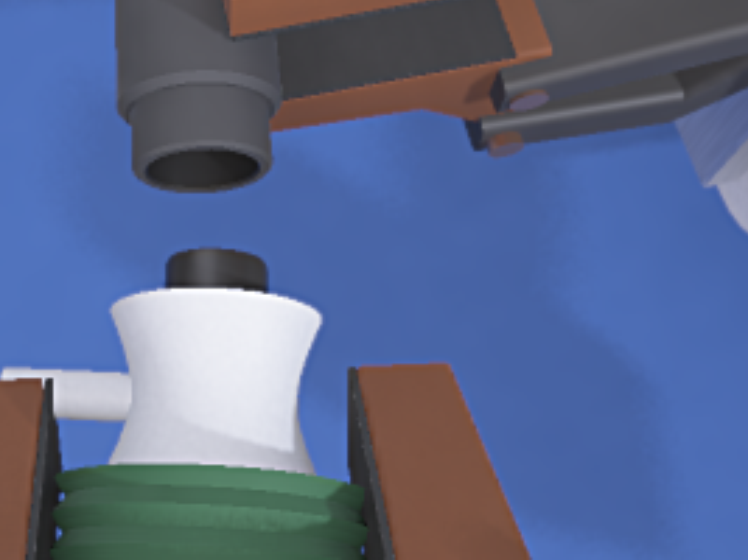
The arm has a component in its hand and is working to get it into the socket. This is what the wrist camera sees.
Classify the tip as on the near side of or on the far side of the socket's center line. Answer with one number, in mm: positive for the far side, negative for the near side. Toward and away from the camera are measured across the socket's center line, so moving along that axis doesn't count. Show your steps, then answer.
Tip at (216, 262), socket at (202, 170)
Gap along the axis ≈ 8.9 mm
Pushed straight in, it lands at (211, 176)
Its miss has a component of 6.3 px to the far side
Scale that way ≈ 3.46 px/mm
Offset = 6.3 / 3.46 = 1.8 mm
Answer: +1.8
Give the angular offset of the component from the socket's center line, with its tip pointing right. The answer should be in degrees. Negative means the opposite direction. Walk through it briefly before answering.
Tip at (216, 262)
20 mm back along its center line: (211, 484)
If it were straight, that would be at (229, 484)
The difference has a component of 17.9 px left
At about 11.09 px/mm, that's 17.9 / 11.09 = 1.6 mm
Its tail end leans asin(1.6 / 20) = 5° that way, so its tip points right
Answer: +5
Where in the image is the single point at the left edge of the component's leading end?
(168, 261)
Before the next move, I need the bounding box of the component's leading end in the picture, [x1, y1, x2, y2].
[168, 248, 265, 276]
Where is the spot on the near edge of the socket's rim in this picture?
(201, 150)
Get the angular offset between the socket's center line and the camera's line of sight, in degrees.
70
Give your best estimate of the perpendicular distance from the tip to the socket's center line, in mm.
2.0
